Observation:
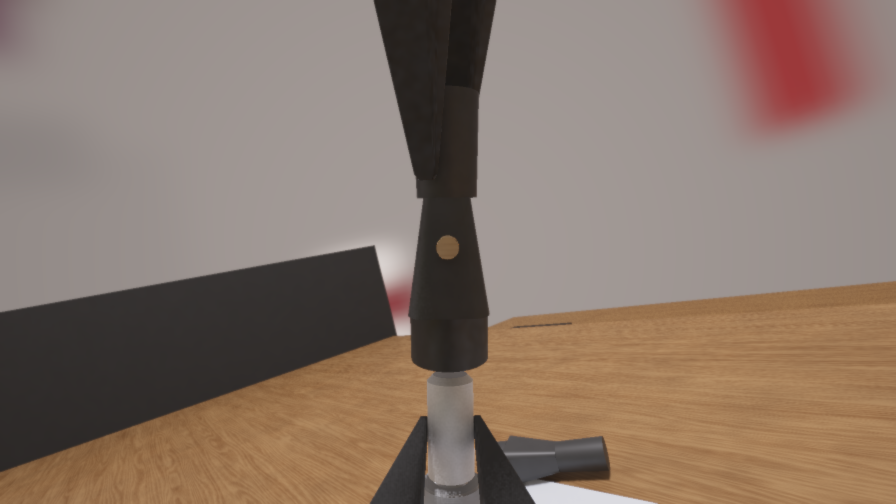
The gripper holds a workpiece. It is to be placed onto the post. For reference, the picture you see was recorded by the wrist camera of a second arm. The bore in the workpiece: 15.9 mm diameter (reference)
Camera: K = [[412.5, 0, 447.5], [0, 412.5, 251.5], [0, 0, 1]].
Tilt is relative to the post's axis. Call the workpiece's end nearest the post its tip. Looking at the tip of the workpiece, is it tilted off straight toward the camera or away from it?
Away
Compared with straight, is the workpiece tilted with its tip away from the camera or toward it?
It's tilted with its tip away from the camera.
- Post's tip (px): (449, 373)
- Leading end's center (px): (449, 357)
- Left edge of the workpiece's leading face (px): (411, 357)
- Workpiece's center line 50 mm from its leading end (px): (447, 207)
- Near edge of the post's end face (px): (449, 378)
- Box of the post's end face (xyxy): [432, 369, 466, 378]
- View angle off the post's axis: 76°
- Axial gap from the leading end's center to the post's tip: 0.5 cm
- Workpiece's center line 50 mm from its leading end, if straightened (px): (447, 208)
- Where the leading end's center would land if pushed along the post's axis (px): (449, 373)
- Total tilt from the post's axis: 9°
